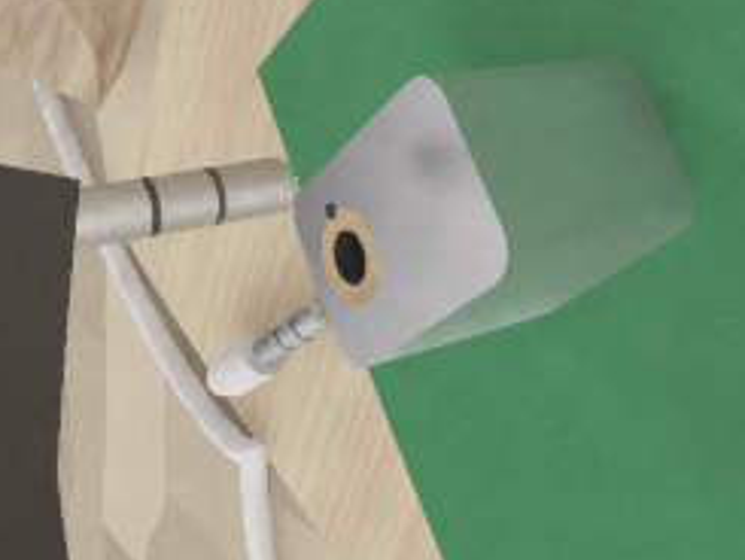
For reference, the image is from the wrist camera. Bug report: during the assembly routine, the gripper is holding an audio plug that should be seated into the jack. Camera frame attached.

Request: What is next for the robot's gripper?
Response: Tilt the audio plug's tail end 5 deg toward the camera, pivoting on its tip. Shift the audio plug 10 mm down in the image and 6 mm away from the camera. Then slide it straight in.
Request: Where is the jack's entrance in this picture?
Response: [350, 257]
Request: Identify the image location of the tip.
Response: [287, 183]
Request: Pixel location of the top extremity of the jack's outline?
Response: [344, 229]
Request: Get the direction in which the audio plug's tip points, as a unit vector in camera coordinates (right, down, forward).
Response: [0.84, -0.09, 0.53]
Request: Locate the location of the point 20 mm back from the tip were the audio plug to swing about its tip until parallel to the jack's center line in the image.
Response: [124, 206]
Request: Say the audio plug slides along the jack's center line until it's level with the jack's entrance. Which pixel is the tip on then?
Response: [361, 171]
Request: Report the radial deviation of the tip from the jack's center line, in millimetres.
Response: 11 mm
